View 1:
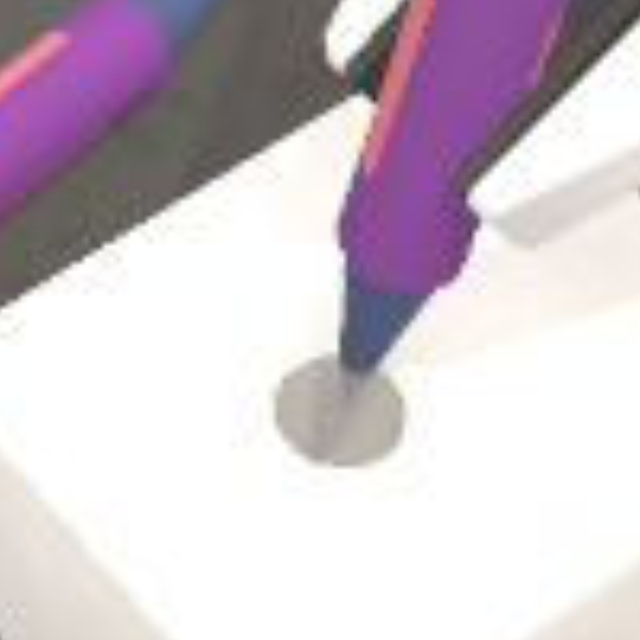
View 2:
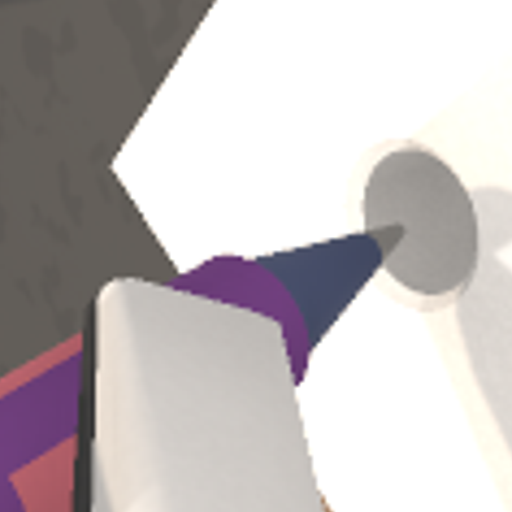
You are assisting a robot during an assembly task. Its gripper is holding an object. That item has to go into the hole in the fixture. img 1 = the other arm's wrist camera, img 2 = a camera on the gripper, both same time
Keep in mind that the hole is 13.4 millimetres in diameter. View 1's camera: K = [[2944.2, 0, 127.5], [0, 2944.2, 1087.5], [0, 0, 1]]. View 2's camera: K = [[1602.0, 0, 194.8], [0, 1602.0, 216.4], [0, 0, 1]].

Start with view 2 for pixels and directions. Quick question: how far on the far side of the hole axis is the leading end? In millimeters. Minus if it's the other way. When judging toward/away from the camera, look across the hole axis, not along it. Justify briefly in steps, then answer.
View 2: leading end at [399, 230], hole at [408, 225]
View 1: leading end at [344, 398], hole at [341, 404]
Let g be the gap along the axis, d the offset away from view 2's camera, and s the offset downward in view 2
s ≈ 0.1 mm
In view 2 it looks 0.9 mm out along the axis: 0.7 g + 0.71 d = 0.9
In view 1 it looks 0.6 mm out along the axis: 0.58 g - 0.71 d + 0.38 s = 0.6
Solving: g = 1.1 mm, d = 0.1 mm
=> 0.1
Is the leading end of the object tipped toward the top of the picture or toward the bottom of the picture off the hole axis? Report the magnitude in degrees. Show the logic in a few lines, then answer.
Leading end at [399, 230]
30 mm back along its center line: [176, 372]
If it were straight, that would be at [137, 321]
The difference has a component of 60.0 px toward the bottom of the picture
At about 13.18 px/mm, that's 60.0 / 13.18 = 4.6 mm
Its tail end leans asin(4.6 / 30) = 9° that way, so its leading end points toward the top of the picture
=> 9 degrees up
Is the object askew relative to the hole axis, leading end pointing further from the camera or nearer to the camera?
further
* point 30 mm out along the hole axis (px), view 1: [383, 206]
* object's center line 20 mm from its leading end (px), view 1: [397, 252]
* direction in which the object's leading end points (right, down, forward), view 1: [-0.18, 0.47, 0.86]
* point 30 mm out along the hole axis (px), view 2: [149, 316]
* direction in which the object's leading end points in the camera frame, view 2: [0.65, -0.35, 0.68]
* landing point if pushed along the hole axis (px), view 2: [408, 227]
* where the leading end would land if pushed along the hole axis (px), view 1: [343, 405]
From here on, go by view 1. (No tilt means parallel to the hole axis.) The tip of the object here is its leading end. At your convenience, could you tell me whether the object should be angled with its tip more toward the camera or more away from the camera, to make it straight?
Away
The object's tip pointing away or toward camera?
toward
